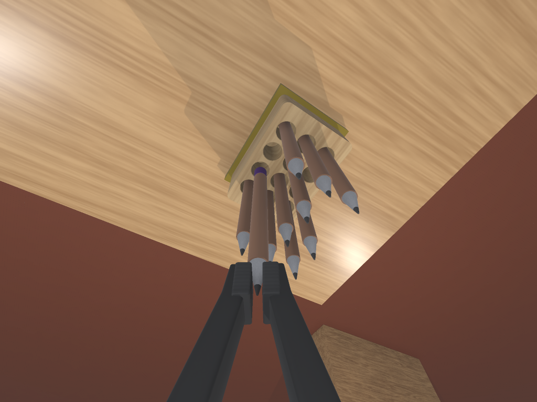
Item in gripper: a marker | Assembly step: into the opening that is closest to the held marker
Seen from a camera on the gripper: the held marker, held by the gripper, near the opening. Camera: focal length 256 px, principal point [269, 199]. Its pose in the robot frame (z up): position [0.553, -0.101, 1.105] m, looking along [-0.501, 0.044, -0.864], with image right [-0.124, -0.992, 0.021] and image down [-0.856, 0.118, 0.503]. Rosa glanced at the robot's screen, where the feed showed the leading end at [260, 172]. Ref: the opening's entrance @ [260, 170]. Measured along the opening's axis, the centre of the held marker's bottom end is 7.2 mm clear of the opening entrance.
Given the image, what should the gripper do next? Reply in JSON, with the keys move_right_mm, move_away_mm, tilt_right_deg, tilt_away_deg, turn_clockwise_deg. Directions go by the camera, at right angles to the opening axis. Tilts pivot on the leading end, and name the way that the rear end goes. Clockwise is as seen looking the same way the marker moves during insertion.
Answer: {"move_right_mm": 0.0, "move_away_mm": 1.3, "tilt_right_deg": 0, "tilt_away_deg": 0, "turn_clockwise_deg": 0}

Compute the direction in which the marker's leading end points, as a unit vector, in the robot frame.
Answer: [0.00, 0.00, -1.00]

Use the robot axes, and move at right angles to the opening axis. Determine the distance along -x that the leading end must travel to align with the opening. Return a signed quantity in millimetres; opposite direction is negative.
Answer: +1.3

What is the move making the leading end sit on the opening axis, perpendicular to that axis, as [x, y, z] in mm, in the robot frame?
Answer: [-1.3, 0.2, 0.0]
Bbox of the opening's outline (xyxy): [251, 161, 269, 178]
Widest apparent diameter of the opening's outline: 18 px
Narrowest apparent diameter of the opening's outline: 17 px
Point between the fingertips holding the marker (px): [257, 277]
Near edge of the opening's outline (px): [260, 161]
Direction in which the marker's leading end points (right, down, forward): [-0.02, -0.50, 0.86]
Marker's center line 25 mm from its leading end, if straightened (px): [260, 183]
